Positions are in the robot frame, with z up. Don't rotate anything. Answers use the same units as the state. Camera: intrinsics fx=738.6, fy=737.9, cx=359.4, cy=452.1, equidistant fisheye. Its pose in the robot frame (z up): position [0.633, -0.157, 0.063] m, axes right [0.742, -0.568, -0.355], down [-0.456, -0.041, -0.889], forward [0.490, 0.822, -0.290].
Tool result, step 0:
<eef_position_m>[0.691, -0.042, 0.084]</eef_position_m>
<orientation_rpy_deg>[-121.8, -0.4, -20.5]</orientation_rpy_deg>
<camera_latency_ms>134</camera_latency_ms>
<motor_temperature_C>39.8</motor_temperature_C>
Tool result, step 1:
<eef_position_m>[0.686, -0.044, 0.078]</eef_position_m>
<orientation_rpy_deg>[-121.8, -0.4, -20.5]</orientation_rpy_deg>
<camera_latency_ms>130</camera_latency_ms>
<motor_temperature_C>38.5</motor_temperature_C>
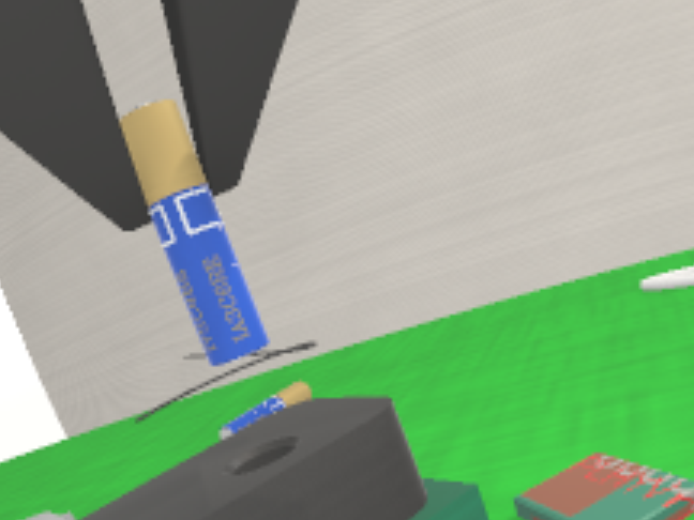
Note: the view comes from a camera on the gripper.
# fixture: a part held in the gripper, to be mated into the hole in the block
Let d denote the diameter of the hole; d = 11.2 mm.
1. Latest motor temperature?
38.5 C
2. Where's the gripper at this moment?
[0.686, -0.044, 0.078]
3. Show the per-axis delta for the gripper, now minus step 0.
[-0.005, -0.002, -0.006]
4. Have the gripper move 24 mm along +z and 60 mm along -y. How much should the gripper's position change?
[0.000, -0.060, 0.024]
